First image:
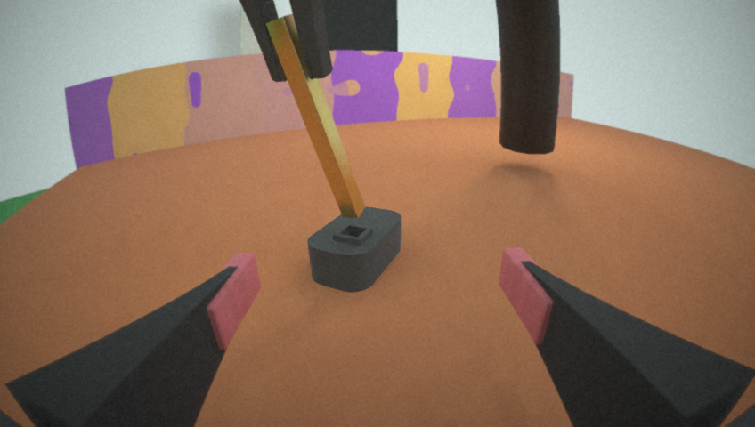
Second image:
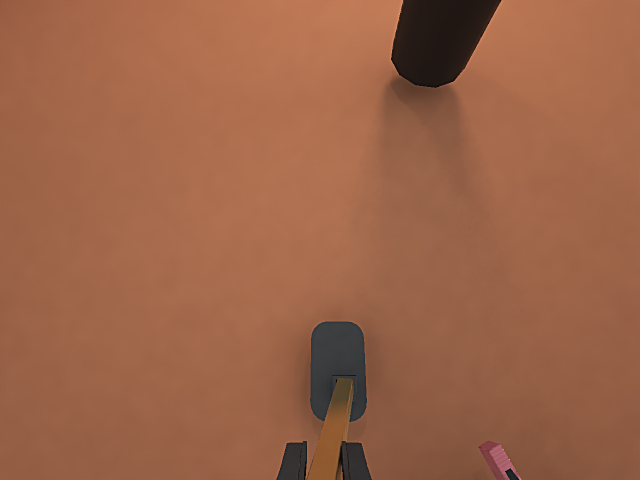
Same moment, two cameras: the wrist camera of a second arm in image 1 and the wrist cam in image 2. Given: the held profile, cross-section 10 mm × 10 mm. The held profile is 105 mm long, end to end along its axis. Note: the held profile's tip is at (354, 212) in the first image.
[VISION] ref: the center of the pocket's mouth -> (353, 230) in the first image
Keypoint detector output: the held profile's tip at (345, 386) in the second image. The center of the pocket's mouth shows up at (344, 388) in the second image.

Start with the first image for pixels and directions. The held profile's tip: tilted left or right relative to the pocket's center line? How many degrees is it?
Right, 16.1°
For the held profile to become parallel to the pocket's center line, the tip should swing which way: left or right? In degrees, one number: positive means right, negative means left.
-16.1
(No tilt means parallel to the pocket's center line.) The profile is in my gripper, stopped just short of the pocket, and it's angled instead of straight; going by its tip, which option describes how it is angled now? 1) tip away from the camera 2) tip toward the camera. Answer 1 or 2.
1
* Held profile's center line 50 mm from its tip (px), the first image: (321, 128)
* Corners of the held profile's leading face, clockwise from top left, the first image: (350, 206), (365, 206), (358, 217), (342, 217)
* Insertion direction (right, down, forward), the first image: [0.01, 0.93, 0.37]
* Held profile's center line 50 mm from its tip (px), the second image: (336, 425)
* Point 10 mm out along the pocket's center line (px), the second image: (345, 389)
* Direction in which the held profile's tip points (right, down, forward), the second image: [0.15, 0.06, 0.99]
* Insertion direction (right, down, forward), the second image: [0.00, 0.36, 0.93]
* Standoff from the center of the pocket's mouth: 10.5 mm
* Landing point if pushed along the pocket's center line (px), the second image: (344, 385)
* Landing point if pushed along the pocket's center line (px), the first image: (354, 229)
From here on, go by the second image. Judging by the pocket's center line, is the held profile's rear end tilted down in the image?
Yes
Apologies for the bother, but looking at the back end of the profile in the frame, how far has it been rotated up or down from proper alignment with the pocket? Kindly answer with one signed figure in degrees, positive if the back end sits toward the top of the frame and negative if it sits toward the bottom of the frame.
-17.5°
